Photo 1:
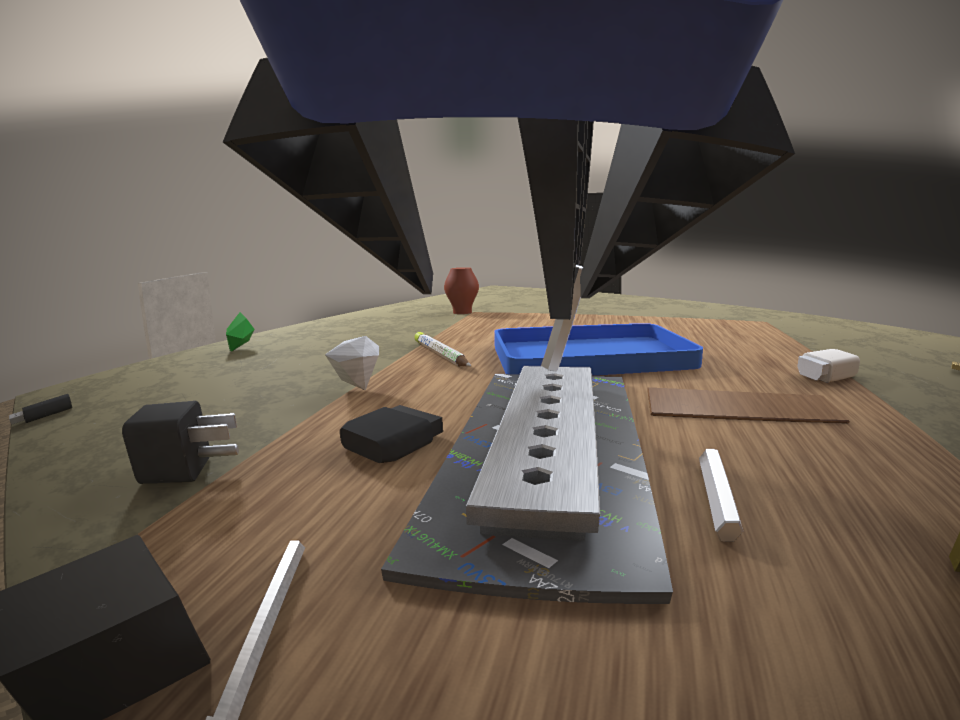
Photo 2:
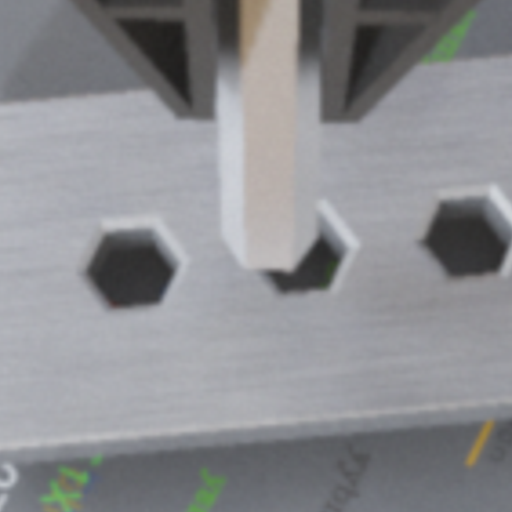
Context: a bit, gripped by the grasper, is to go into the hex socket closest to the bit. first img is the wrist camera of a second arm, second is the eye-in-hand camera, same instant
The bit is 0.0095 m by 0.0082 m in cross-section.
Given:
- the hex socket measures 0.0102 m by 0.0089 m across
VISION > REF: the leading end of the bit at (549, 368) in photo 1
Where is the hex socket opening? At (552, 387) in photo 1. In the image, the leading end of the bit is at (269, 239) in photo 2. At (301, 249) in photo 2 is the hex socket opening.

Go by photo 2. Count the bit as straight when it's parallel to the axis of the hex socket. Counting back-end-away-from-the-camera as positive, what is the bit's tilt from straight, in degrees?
16 degrees
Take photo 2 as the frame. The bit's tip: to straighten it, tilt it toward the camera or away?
Away, by 16°.
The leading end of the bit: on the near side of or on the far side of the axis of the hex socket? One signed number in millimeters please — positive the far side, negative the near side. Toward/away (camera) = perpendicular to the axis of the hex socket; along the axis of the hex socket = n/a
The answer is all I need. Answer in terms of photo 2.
-2.3
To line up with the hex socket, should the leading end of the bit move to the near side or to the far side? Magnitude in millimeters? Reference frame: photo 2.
2.3 mm to the far side
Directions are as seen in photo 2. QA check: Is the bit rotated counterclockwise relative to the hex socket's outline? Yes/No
No
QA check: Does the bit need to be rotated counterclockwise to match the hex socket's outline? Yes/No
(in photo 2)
Yes
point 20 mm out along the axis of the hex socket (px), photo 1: (552, 347)
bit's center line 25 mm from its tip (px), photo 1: (564, 320)
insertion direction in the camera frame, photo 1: [0.03, 0.96, 0.26]
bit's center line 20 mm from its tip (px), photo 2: (269, 110)
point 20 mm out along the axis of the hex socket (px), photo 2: (307, 178)
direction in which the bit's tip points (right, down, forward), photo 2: [0.05, 0.53, 0.85]
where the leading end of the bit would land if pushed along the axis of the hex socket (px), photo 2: (268, 267)
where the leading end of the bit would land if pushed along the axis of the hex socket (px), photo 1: (549, 384)
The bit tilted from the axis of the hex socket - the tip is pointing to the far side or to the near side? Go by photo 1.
far side
